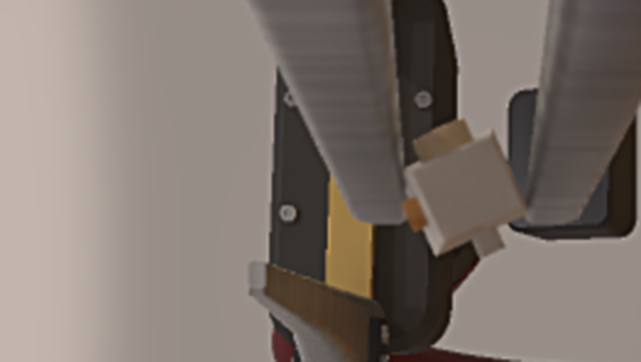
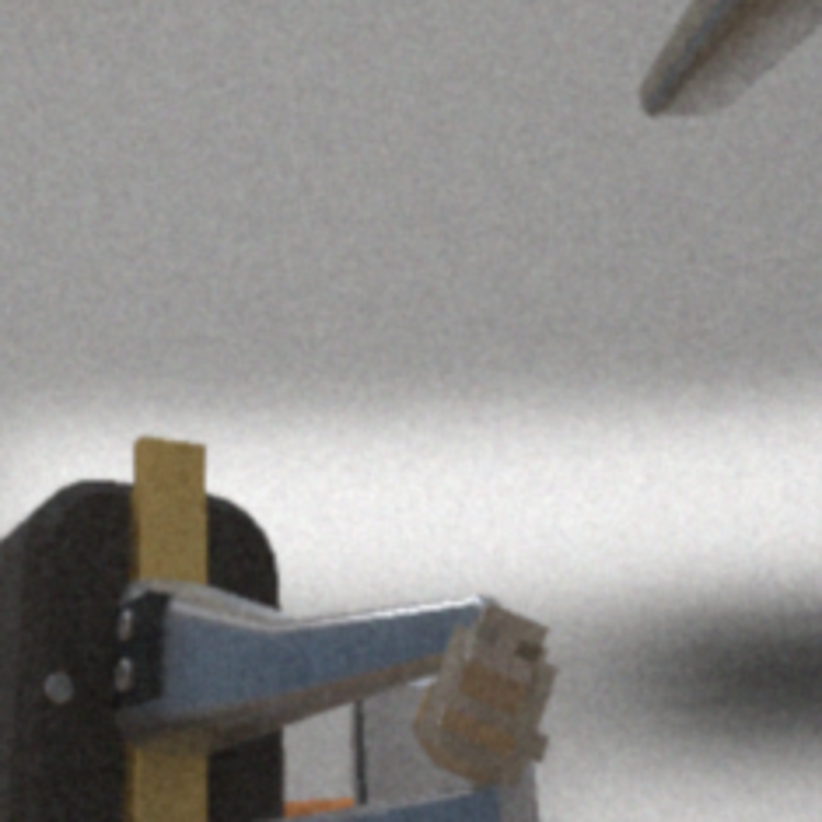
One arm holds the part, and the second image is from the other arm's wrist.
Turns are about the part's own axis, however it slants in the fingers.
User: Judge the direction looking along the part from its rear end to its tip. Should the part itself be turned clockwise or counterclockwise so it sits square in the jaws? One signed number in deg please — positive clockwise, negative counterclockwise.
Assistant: 25

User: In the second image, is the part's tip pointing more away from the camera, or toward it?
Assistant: Toward

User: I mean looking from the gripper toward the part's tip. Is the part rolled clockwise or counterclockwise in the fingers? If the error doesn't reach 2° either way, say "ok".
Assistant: Counterclockwise
